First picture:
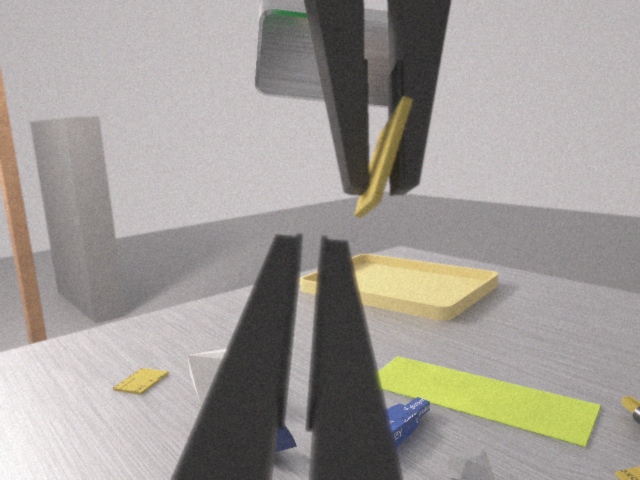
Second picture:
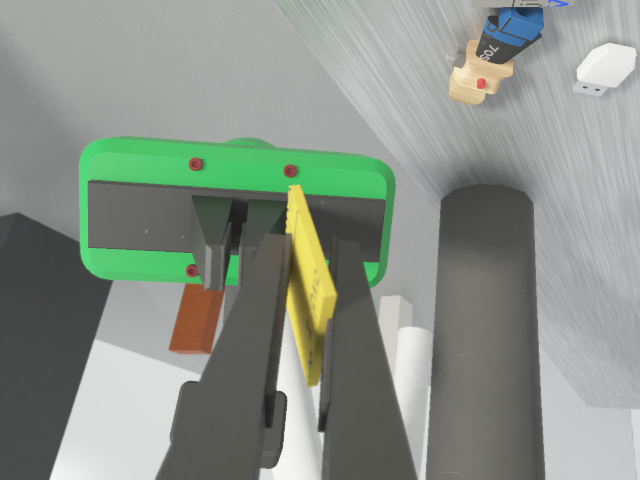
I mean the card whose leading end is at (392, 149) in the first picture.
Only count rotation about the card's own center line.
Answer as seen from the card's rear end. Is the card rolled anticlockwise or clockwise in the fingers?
Anticlockwise

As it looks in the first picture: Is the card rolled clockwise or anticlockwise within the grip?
Clockwise
